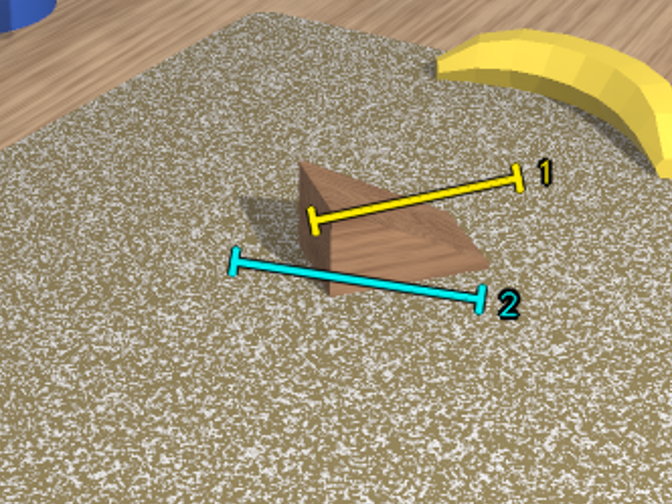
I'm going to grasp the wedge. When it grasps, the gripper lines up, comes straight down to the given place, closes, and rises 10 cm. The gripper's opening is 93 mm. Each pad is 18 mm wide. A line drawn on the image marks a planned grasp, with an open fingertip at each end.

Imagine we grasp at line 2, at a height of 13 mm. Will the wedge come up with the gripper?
No.
